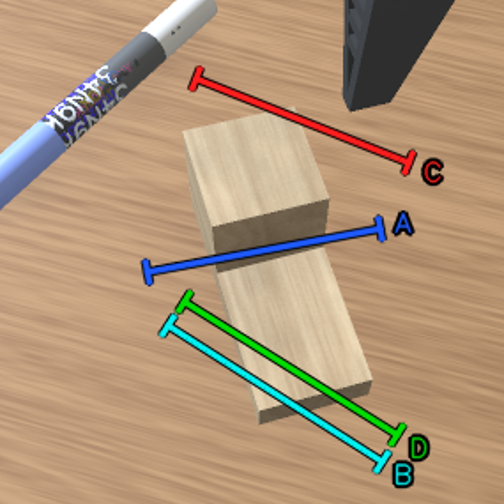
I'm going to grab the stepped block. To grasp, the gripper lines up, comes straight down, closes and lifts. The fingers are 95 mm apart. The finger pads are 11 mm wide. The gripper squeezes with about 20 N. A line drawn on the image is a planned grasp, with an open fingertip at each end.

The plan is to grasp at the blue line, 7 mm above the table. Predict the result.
It's held firmly, and lifts cleanly.
